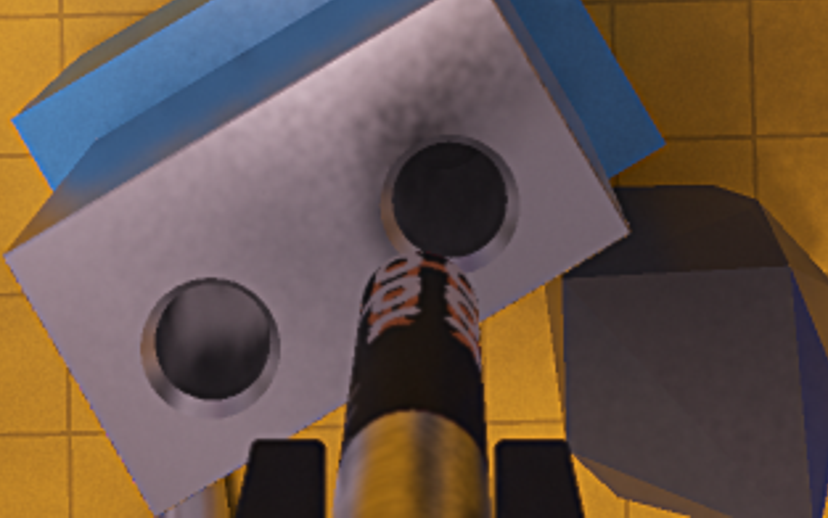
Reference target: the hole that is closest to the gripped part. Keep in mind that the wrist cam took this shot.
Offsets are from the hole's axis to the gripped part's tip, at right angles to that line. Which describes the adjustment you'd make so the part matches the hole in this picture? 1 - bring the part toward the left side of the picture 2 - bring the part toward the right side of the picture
2
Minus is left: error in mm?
-5 mm
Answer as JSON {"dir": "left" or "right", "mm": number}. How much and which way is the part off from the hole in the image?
{"dir": "left", "mm": 5}
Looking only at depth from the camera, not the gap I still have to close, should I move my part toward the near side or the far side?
Toward the near side.
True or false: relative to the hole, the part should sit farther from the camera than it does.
False
